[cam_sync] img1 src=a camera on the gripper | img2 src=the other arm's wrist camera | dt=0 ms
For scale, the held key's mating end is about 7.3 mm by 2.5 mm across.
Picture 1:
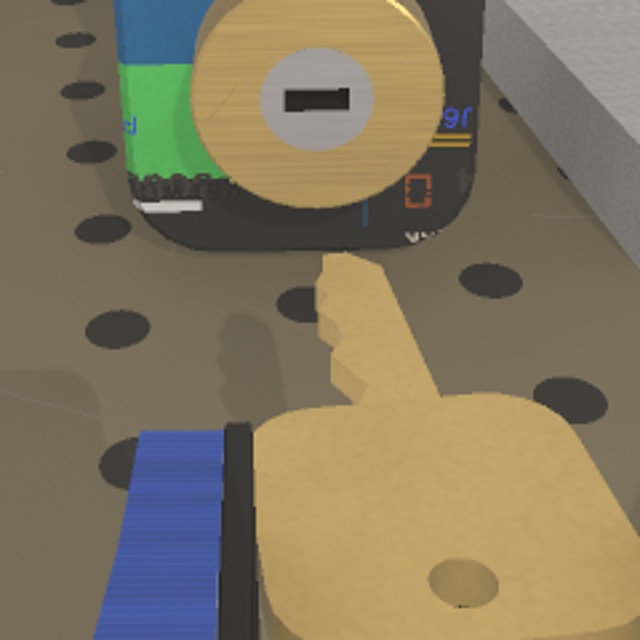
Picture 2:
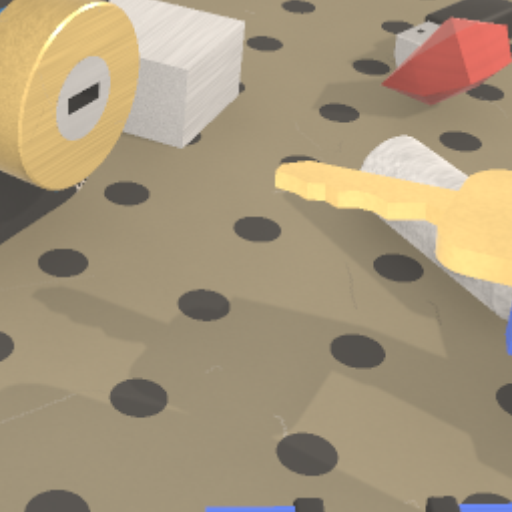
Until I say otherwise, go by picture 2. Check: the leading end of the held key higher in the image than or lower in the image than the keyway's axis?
Lower

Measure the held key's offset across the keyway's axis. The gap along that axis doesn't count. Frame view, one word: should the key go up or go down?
up

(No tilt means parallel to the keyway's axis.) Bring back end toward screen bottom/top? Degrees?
Toward screen bottom, 8°

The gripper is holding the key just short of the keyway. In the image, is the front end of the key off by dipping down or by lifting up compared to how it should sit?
down

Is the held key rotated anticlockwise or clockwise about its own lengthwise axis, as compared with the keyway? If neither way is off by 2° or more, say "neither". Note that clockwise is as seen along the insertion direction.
neither

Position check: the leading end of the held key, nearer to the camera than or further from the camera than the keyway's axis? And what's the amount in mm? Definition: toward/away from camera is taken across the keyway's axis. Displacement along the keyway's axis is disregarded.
Further, 0.5 mm

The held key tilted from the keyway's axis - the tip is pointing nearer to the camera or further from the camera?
Nearer

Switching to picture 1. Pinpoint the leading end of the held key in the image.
(334, 265)

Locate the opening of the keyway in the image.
(316, 100)

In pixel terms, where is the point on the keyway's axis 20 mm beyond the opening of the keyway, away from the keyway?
(325, 184)

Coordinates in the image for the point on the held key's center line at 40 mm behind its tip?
(452, 579)

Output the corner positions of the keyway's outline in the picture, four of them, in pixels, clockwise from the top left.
(284, 89), (349, 88), (349, 110), (284, 111)

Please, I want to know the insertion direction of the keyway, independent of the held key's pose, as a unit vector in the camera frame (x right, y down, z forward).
[0.03, -0.42, 0.91]

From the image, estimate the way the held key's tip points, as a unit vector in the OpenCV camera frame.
[-0.09, -0.33, 0.94]

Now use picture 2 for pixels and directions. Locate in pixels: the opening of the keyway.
(83, 98)

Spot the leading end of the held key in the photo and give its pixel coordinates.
(278, 175)

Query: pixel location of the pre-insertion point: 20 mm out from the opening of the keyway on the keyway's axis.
(195, 139)

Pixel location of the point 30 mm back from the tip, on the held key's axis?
(498, 222)

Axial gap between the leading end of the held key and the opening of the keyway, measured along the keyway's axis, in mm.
33.7 mm

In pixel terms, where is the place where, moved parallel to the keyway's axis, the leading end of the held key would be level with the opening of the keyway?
(83, 102)

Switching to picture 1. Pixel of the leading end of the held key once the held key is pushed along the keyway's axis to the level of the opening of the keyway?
(317, 106)

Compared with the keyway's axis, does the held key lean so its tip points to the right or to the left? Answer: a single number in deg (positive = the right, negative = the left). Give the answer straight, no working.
-7

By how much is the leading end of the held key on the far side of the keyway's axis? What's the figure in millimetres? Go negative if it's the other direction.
+0.8
